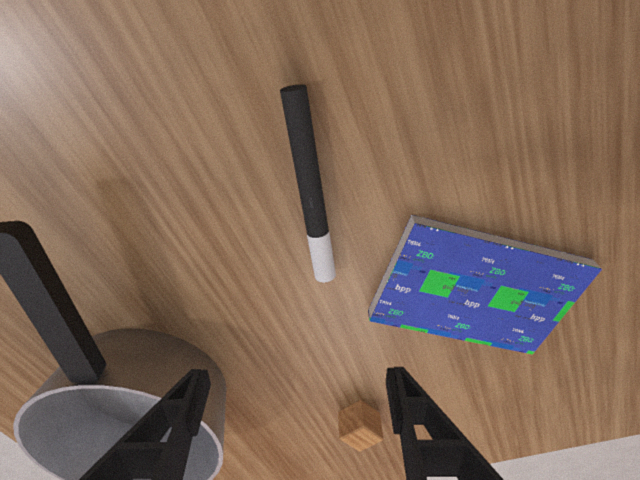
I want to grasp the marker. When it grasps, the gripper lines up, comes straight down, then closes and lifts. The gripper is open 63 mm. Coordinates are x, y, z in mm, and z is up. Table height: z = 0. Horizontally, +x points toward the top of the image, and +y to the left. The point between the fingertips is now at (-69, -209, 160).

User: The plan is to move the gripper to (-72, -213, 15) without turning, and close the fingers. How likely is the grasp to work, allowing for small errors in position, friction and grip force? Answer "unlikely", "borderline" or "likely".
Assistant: unlikely

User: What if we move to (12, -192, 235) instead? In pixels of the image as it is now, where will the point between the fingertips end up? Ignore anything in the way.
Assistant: (55, 472)

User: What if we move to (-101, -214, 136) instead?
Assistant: (314, 379)

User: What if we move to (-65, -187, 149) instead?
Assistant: (239, 343)

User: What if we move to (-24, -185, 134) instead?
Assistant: (228, 230)
